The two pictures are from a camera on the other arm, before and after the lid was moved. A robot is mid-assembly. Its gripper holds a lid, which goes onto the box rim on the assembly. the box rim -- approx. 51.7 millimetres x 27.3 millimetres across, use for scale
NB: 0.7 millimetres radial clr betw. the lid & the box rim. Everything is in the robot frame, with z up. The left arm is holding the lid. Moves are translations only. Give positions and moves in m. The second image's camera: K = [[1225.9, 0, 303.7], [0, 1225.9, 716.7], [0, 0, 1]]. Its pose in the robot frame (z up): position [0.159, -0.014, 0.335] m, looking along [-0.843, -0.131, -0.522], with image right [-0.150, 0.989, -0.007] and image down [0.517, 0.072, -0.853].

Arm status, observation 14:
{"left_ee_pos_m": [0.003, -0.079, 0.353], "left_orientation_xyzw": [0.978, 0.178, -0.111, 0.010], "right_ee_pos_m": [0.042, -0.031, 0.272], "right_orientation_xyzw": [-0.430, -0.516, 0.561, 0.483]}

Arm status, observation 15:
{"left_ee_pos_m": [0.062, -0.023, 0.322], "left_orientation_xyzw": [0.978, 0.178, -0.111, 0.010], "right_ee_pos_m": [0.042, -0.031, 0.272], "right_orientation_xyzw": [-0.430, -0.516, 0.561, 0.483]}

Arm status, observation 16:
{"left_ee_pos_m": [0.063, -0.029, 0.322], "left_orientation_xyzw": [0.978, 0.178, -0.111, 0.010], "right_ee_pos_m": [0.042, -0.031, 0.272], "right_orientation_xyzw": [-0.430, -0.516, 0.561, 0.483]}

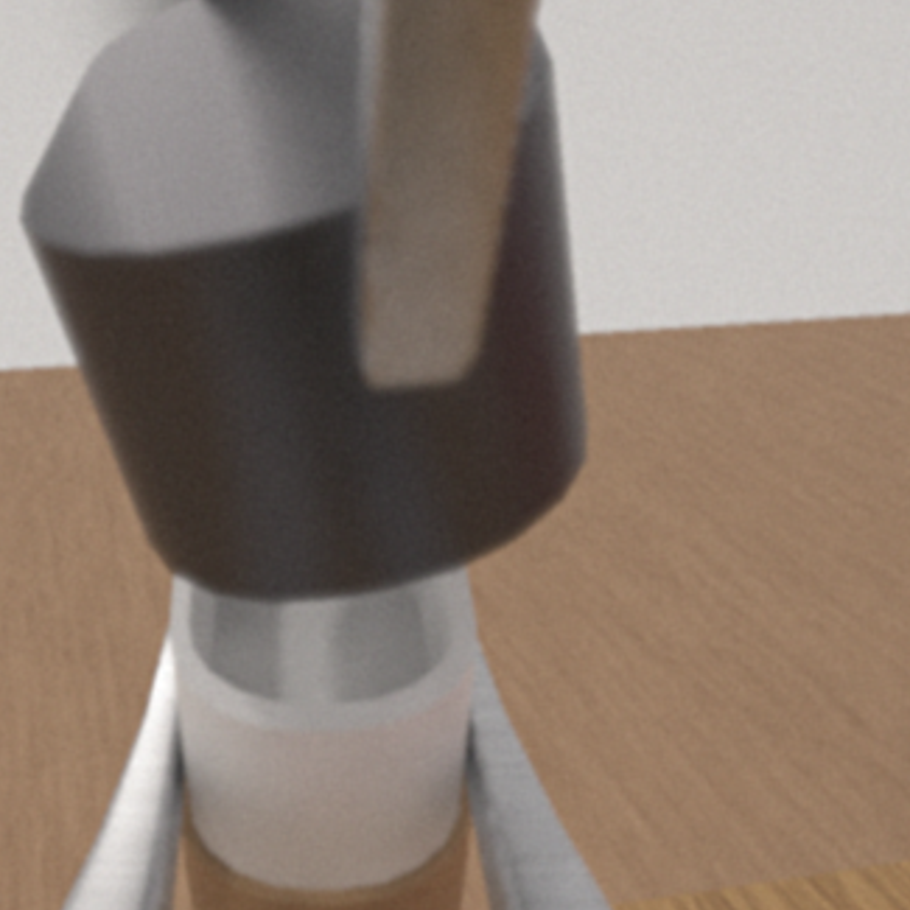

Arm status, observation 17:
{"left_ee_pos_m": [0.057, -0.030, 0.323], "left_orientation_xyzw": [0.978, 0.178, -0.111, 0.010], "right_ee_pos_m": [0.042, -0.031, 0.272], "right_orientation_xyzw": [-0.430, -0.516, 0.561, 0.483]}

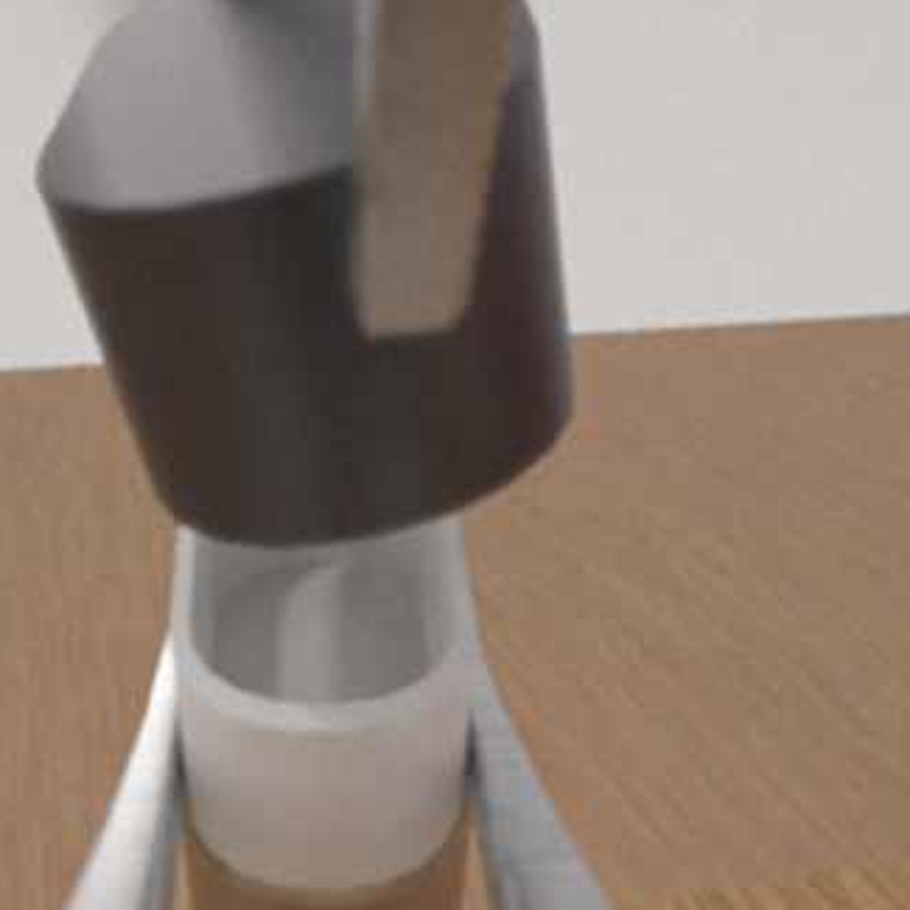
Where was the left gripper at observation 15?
[0.062, -0.023, 0.322]
